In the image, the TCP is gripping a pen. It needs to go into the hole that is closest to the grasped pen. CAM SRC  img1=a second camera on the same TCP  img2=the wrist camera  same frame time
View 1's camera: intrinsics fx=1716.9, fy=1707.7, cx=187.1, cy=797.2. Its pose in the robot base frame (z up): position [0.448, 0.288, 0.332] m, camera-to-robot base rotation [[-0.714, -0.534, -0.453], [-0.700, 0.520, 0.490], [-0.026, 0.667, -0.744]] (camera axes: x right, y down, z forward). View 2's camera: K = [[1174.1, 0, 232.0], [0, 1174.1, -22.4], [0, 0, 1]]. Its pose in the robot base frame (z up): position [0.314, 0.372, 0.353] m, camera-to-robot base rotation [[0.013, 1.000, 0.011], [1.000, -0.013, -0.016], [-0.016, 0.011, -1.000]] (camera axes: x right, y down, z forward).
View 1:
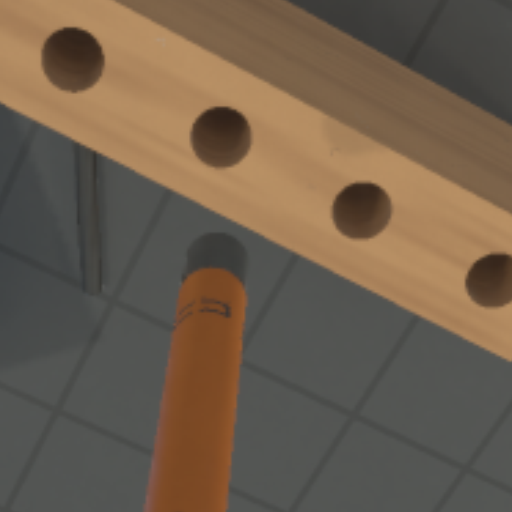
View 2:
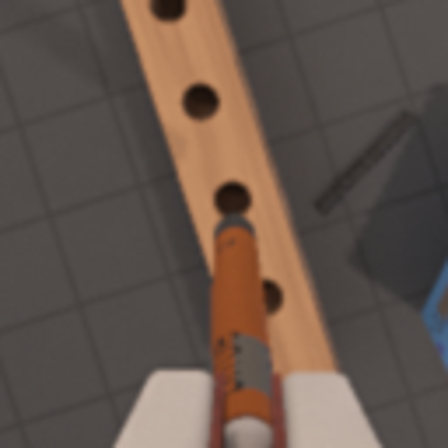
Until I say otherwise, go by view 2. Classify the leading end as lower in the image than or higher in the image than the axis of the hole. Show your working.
Leading end at (234, 233), hole at (232, 200)
Gap along the axis ≈ 43.3 mm
Pushed straight in, it lands at (237, 195)
Its miss has a component of 4.3 px toward the top of the picture
Scale that way ≈ 3.84 px/mm
Offset = 4.3 / 3.84 = 1.1 mm
=> Higher
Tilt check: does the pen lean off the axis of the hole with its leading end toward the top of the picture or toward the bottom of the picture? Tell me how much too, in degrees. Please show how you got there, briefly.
Leading end at (234, 233)
50 mm back along its center line: (238, 305)
If it were straight, that would be at (230, 297)
The difference has a component of 8.3 px toward the bottom of the picture
At about 5.52 px/mm, that's 8.3 / 5.52 = 1.5 mm
Its back end leans asin(1.5 / 50) = 2° that way, so its leading end points toward the top of the picture
=> Up, 2°
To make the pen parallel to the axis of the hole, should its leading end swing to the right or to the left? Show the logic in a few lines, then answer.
Leading end at (234, 233)
50 mm back along its center line: (238, 305)
If it were straight, that would be at (230, 297)
The difference has a component of 8.1 px to the right
At about 5.54 px/mm, that's 8.1 / 5.54 = 1.5 mm
Its back end leans asin(1.5 / 50) = 2° that way, so its leading end points to the left
=> Right
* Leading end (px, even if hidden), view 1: (217, 260)
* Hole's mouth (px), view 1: (221, 137)
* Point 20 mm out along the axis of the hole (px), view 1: (219, 186)
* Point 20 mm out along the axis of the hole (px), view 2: (231, 216)
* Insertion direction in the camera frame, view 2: [0.02, -0.01, 1.00]
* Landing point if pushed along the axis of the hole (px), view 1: (220, 147)
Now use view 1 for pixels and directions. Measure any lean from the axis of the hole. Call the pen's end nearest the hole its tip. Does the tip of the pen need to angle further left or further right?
Further left
